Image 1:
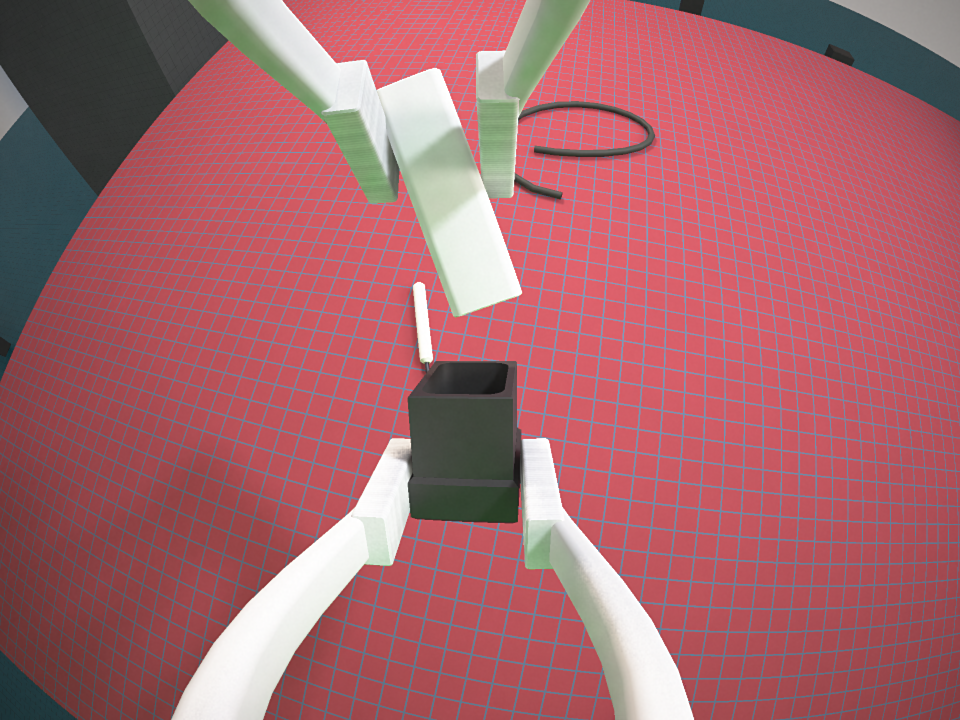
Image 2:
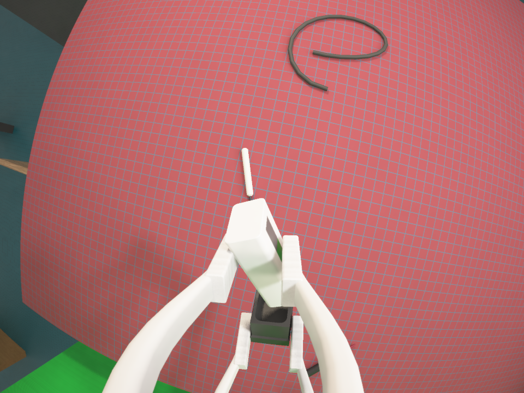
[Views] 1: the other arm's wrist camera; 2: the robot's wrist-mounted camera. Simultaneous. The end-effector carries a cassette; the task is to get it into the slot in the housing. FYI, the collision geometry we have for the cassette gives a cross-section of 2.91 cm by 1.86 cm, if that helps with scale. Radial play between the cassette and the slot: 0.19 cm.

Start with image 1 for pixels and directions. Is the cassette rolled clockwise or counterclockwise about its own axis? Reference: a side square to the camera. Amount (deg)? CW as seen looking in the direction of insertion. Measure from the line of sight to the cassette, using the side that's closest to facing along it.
clockwise, 3°

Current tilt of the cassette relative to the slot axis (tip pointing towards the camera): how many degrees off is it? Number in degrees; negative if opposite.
+2

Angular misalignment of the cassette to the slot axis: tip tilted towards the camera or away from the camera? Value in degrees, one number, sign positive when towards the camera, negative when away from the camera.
+2

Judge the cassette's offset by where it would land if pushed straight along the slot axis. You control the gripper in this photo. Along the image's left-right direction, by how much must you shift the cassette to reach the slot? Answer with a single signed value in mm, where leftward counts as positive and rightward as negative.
+6 mm

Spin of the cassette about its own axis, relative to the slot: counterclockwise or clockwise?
counterclockwise

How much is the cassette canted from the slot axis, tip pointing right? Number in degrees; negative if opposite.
+18

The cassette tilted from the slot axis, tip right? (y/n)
yes
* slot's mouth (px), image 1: (468, 376)
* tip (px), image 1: (488, 300)
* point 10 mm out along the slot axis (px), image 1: (467, 342)
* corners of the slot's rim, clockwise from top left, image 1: (440, 362), (509, 362), (503, 394), (418, 393)
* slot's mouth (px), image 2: (273, 301)
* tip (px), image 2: (282, 287)
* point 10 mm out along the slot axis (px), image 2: (273, 295)
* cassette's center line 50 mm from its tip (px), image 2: (254, 236)
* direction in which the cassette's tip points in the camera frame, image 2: [0.34, 0.76, 0.55]
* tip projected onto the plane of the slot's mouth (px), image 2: (281, 303)
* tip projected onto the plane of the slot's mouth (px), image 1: (489, 377)

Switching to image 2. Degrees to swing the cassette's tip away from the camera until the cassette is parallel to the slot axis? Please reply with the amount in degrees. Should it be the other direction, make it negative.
+1

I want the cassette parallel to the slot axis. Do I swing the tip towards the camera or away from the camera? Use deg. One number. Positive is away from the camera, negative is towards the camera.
+1
